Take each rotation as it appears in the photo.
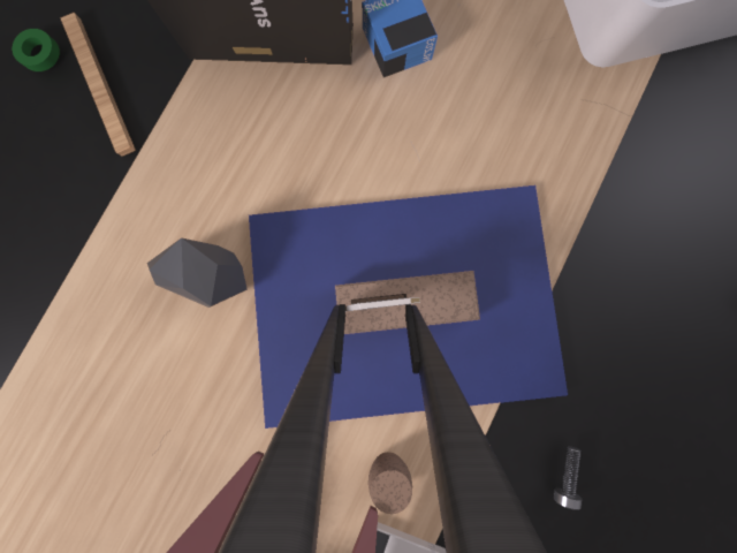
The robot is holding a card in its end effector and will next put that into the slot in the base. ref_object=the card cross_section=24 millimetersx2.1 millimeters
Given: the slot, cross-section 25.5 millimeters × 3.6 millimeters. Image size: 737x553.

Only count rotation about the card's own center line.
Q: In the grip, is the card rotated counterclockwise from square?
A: yes
